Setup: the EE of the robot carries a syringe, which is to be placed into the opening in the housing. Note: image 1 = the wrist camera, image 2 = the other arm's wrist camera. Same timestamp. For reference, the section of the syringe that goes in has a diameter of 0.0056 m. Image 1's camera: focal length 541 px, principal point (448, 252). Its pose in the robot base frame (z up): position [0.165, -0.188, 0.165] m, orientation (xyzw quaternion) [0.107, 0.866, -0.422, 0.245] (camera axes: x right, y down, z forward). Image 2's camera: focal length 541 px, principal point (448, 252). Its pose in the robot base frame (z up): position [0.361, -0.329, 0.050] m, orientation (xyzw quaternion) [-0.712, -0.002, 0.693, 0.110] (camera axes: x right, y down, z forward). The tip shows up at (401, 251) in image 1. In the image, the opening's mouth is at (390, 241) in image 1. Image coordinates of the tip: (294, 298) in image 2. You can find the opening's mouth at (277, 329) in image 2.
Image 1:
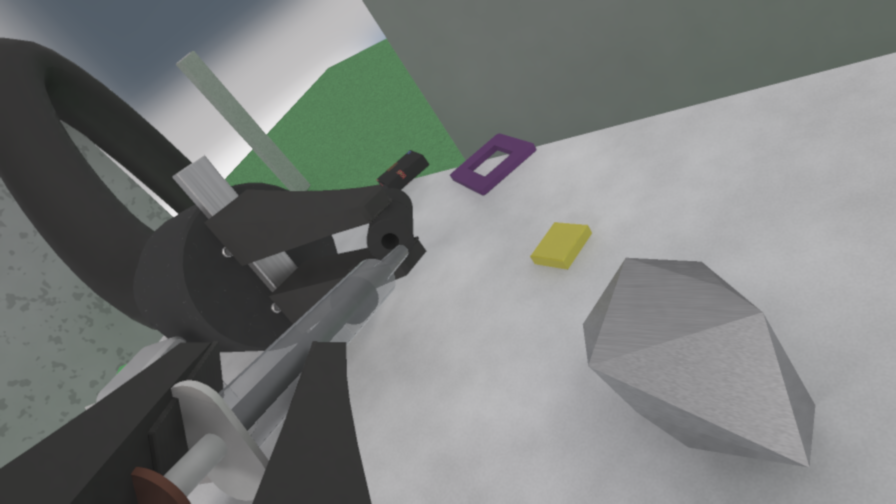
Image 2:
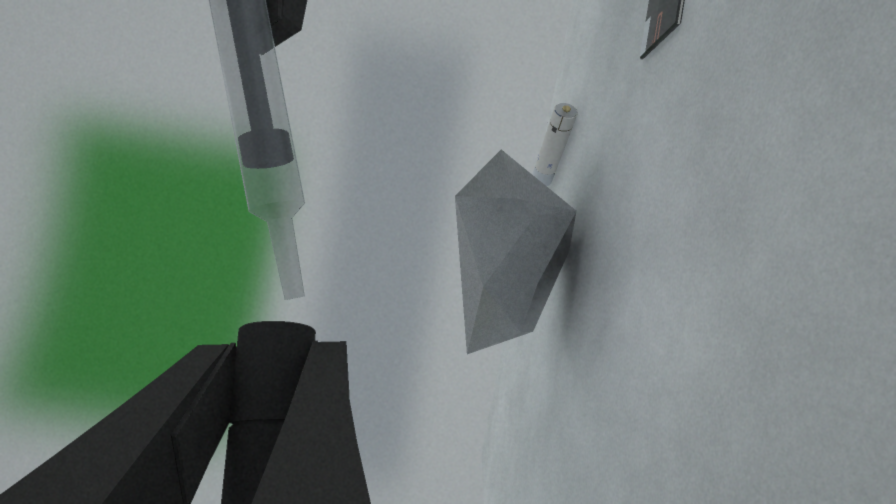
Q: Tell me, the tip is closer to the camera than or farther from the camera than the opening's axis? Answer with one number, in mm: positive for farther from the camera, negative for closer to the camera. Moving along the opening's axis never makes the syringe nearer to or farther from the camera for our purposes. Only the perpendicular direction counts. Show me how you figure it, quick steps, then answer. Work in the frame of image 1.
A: Image 1: tip at (401, 251), opening at (390, 241)
Image 2: tip at (294, 298), opening at (277, 329)
Let g be the gap along the axis, d the offset away from image 1's camera, and s the offset to the right in image 1
s ≈ 4.0 mm
In image 1 it looks 2.9 mm out along the axis: 0.37 g + 0.93 d - 0.03 s = 2.9
In image 2 it looks 7.1 mm out along the axis: 0.97 g + 0.17 d - 0.14 s = 7.1
Solving: g = 7.9 mm, d = 0.1 mm
So: +0.1
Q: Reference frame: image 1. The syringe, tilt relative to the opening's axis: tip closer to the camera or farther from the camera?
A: closer
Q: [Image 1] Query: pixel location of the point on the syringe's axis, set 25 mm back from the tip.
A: (370, 284)
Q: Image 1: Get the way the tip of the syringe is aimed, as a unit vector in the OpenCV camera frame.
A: [0.28, -0.37, 0.88]
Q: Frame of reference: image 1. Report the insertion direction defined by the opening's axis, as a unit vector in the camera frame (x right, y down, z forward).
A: [-0.07, -0.39, 0.92]
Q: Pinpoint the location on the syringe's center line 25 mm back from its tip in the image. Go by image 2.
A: (274, 191)
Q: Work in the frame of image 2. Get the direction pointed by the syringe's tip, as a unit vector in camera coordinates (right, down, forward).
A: [0.20, 0.98, -0.04]
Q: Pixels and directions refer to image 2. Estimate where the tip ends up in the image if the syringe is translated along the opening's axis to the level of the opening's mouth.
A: (292, 332)
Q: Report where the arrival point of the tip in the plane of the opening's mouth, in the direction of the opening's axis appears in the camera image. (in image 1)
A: (402, 242)
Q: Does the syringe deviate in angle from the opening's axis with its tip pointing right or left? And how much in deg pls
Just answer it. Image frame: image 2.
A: 14 degrees right
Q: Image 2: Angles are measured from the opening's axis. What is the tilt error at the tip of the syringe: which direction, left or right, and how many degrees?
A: Right, 14°
